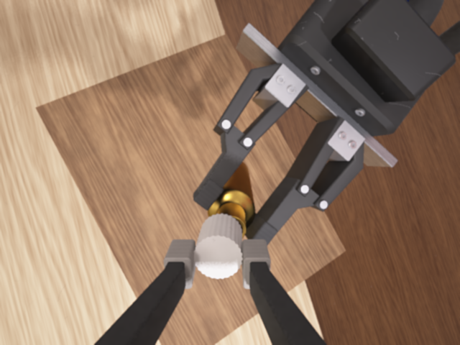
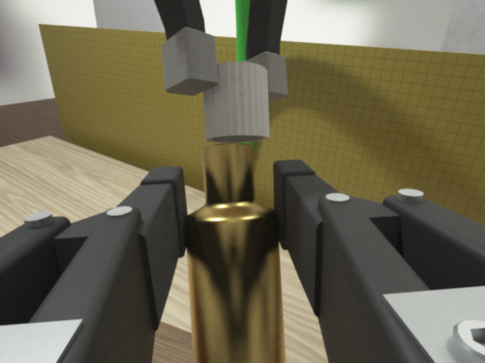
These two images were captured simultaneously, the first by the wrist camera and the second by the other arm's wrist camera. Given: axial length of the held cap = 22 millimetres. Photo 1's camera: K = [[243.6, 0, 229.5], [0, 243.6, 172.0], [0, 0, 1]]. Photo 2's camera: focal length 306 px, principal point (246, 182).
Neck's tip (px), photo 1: (230, 230)
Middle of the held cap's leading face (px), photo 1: (221, 232)
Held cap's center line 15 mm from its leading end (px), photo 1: (219, 248)
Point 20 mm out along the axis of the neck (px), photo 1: (229, 252)
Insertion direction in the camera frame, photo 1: [0.03, -0.28, 0.96]
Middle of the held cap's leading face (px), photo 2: (237, 139)
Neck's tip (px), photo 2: (227, 146)
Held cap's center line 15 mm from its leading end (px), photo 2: (235, 94)
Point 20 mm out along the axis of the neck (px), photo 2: (223, 84)
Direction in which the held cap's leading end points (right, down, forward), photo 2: [0.04, 1.00, 0.02]
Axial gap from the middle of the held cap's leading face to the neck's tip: 2 mm
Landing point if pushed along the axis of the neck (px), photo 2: (238, 146)
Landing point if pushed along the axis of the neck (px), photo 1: (221, 230)
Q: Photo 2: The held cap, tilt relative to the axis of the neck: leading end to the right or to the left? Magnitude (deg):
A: 1° left
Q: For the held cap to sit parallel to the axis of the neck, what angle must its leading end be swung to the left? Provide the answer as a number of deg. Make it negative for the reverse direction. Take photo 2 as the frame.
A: -1
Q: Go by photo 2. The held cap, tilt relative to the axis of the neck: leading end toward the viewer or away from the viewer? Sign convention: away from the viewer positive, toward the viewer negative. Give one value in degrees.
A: 1
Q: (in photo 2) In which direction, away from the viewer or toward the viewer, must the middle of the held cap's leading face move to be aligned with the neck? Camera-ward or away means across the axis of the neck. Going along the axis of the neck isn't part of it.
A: Toward
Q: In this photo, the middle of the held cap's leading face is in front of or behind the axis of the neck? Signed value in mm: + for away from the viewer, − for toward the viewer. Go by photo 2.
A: 3
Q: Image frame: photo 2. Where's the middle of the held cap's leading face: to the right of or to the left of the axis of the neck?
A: Right
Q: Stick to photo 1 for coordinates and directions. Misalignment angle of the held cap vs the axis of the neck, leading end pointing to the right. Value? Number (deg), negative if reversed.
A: 1
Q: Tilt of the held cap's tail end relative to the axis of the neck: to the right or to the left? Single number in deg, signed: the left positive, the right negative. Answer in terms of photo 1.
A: 1
